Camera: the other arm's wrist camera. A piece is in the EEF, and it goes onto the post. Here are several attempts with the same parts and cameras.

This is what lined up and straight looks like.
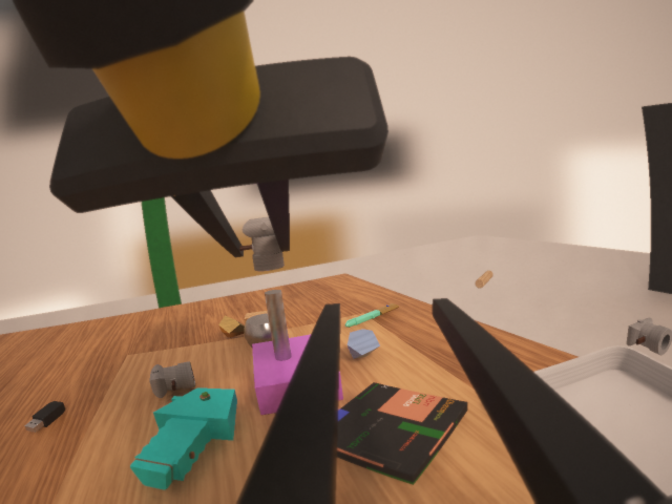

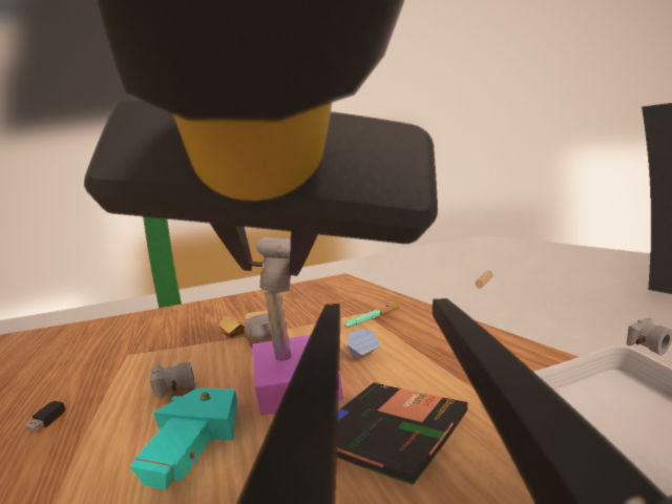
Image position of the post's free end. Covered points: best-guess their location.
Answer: (272, 291)
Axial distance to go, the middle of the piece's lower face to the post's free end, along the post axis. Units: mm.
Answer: 2.6 mm

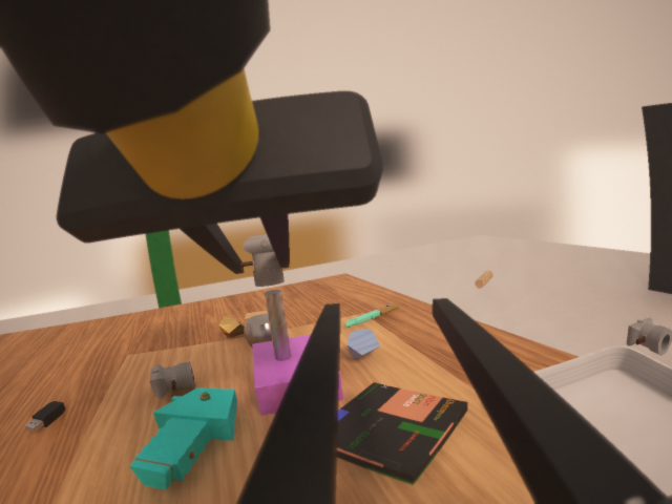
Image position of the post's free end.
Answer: (272, 291)
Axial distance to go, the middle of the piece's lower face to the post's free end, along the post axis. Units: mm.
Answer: 5.4 mm

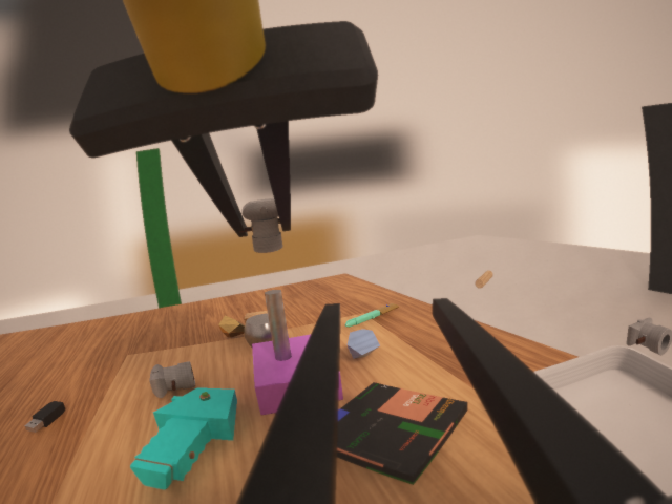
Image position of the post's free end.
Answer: (272, 291)
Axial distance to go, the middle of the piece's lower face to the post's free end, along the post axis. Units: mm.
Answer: 30.5 mm

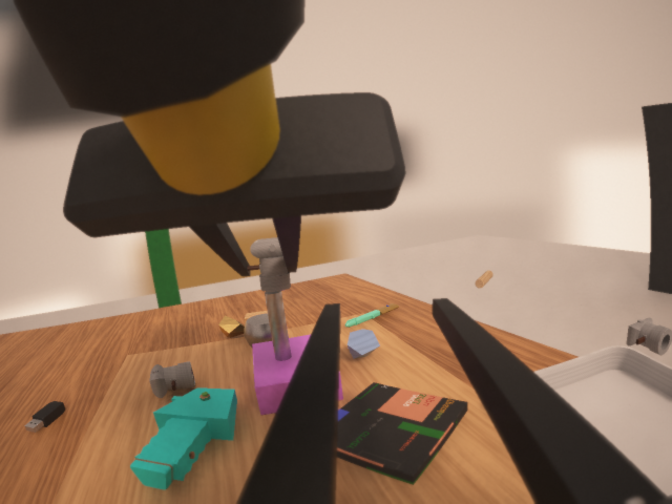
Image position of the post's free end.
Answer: (272, 291)
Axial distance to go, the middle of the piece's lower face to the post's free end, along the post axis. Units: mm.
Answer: 2.4 mm

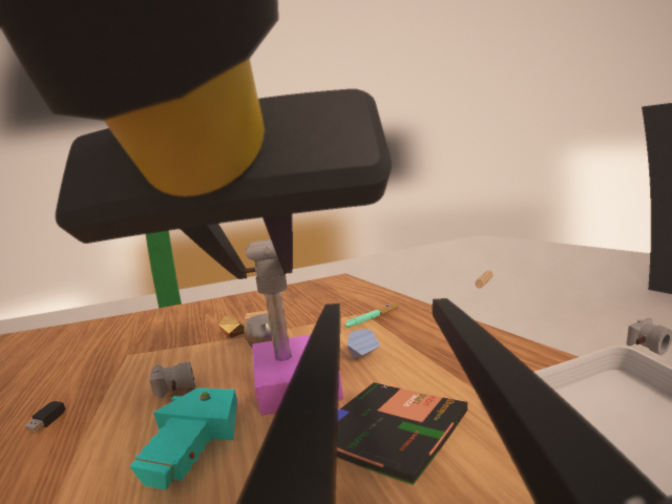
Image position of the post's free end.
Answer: (272, 291)
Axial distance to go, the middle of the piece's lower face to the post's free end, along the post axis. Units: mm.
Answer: 1.5 mm
